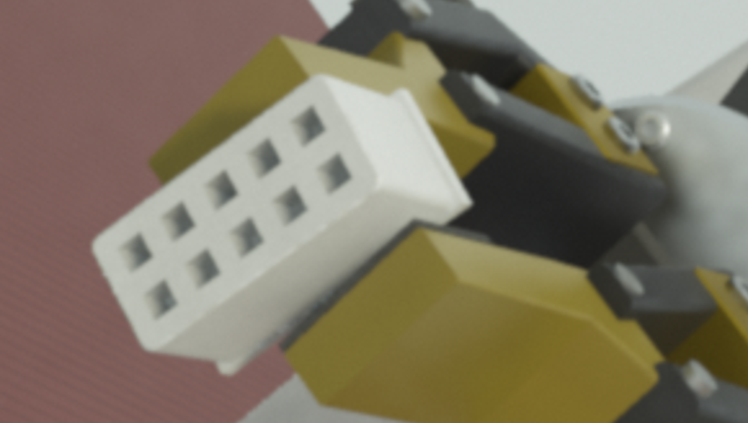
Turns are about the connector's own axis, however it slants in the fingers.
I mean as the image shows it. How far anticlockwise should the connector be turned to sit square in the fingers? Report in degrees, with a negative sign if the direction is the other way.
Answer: 8
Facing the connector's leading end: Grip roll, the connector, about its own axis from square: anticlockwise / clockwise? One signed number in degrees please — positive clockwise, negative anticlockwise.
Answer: 8
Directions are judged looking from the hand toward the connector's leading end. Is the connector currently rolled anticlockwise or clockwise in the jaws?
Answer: anticlockwise
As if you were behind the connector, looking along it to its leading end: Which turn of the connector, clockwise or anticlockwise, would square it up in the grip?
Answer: clockwise
